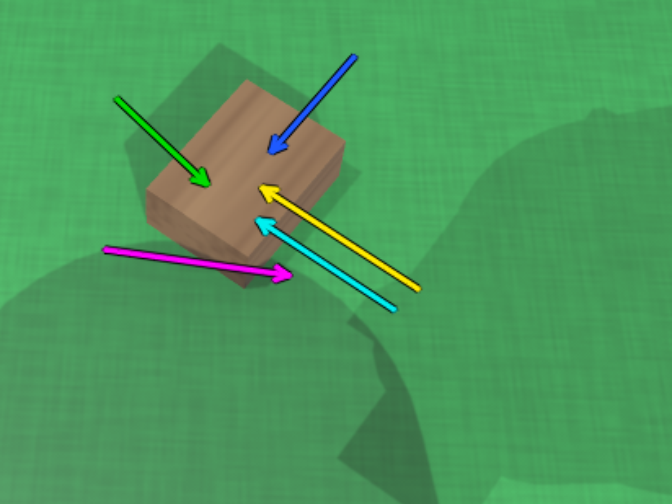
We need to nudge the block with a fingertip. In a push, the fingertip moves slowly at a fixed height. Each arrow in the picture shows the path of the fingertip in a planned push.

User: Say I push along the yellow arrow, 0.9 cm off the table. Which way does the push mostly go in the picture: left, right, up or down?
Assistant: left

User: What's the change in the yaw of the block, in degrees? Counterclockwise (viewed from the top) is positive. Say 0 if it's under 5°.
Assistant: 0
